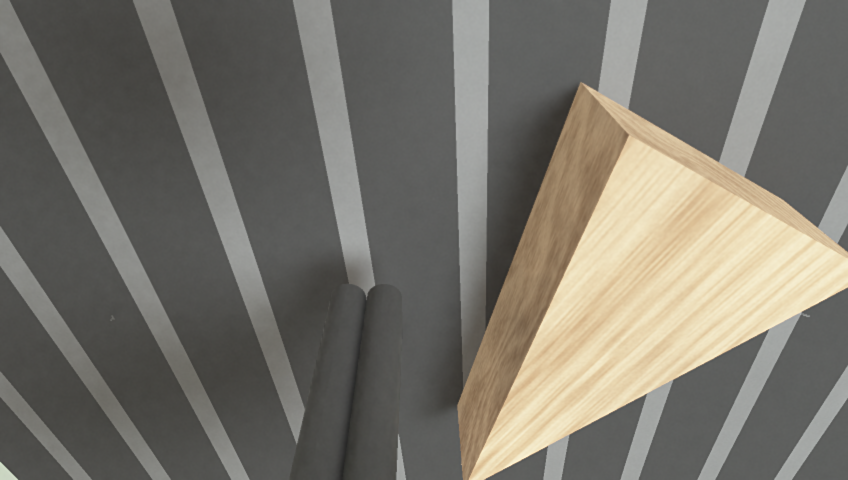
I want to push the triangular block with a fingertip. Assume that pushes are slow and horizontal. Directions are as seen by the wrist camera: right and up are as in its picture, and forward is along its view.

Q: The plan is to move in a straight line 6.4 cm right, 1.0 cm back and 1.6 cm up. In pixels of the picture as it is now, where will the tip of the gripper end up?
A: [669, 243]

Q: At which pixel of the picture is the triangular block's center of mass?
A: [608, 292]

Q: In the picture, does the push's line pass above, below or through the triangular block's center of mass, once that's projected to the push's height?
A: Above it

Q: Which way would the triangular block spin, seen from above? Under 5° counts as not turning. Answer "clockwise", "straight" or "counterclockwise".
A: clockwise

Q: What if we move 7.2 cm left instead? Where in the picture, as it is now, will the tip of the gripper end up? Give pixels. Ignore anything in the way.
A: [54, 310]

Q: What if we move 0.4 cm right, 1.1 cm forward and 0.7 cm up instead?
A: [388, 276]

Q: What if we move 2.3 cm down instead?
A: [368, 410]

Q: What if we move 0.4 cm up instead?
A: [368, 295]
